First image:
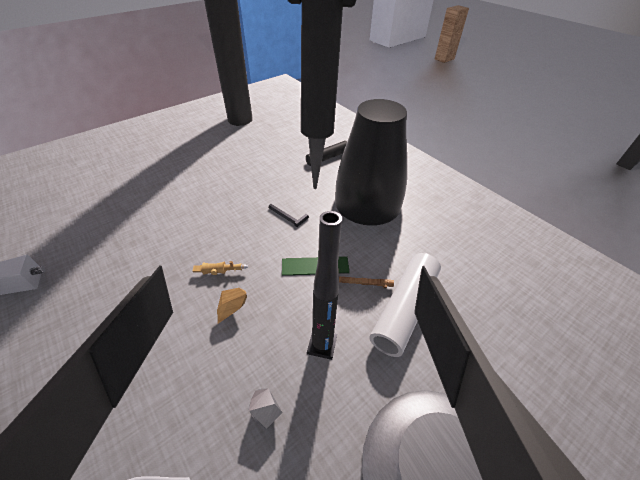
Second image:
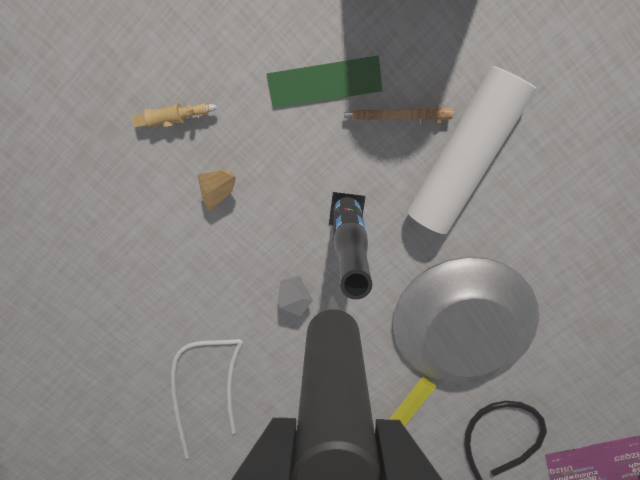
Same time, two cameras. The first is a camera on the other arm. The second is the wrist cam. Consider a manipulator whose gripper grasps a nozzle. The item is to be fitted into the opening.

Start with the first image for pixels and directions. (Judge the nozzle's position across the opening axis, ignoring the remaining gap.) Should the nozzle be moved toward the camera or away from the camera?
toward the camera
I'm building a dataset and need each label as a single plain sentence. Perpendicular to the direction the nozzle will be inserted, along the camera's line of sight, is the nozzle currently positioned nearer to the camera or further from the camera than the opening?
It is positioned further from the camera.
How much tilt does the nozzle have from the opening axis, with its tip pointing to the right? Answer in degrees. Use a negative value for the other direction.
-1
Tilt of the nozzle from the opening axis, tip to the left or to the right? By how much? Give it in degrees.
Left, 1 deg
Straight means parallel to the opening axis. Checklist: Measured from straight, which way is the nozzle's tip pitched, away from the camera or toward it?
The tip is pitched 3° toward the camera.
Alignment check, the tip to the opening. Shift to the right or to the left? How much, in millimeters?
Right, 10.6 mm
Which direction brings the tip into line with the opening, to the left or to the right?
Right
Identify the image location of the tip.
[315, 188]
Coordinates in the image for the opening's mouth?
[330, 217]
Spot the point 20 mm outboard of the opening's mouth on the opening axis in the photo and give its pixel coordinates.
[332, 191]
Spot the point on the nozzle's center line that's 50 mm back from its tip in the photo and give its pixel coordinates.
[318, 103]
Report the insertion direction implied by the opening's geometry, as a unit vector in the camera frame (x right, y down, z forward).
[-0.03, 0.75, 0.66]
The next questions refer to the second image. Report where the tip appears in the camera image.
[332, 298]
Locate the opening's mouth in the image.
[356, 284]
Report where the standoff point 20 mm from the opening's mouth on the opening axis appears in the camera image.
[358, 302]
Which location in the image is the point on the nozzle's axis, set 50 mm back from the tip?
[333, 353]
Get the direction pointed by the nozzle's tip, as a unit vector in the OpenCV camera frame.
[0.02, -0.23, 0.97]
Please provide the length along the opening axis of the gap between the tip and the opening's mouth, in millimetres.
20.2 mm
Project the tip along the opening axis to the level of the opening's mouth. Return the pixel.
[332, 280]
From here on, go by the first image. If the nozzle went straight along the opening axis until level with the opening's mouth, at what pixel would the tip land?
[314, 214]
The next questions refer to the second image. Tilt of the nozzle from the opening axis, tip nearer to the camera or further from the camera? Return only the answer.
Further
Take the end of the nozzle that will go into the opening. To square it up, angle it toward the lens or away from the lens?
Toward the lens
